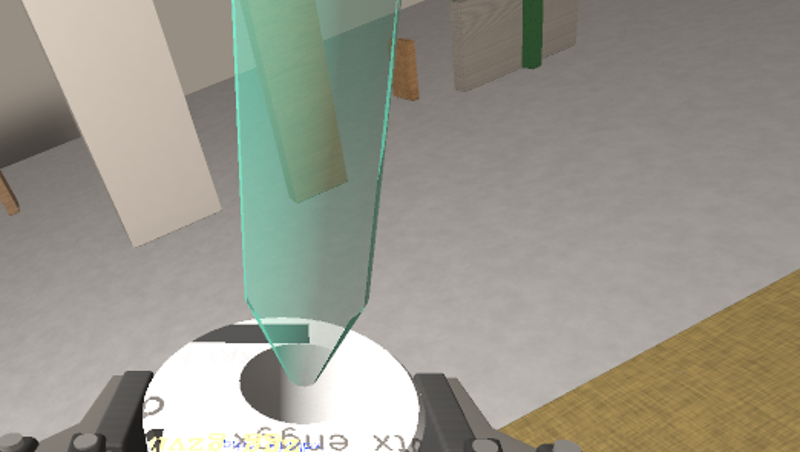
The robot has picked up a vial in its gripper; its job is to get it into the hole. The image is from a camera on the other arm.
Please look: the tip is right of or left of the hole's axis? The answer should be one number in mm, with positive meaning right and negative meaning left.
0.6
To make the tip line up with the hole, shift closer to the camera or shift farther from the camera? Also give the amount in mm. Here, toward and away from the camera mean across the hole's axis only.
0.9 mm closer
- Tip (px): (303, 377)
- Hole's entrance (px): (300, 380)
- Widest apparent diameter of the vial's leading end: 28 px
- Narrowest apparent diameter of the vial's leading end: 18 px
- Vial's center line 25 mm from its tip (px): (306, 283)
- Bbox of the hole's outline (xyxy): [239, 343, 362, 424]
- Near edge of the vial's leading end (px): (303, 386)
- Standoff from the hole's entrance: 0.2 mm
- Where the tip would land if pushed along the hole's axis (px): (303, 377)
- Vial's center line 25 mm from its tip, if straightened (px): (306, 283)
